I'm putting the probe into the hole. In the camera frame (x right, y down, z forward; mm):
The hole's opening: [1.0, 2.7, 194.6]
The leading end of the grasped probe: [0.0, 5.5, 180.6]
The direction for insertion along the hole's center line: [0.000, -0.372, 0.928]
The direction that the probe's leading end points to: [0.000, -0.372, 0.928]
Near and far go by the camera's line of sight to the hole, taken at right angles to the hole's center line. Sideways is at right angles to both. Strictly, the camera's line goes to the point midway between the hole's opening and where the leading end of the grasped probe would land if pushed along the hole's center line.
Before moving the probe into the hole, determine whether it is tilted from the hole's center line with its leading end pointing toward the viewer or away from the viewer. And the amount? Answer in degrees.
0 degrees
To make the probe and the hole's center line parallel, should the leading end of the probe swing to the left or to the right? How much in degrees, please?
0 degrees
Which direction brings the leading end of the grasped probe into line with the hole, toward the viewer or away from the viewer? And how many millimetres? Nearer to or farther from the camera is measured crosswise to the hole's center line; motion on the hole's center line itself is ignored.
Away, 2.6 mm
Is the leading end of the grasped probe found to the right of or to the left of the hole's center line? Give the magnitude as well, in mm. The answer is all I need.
Left, 1.0 mm
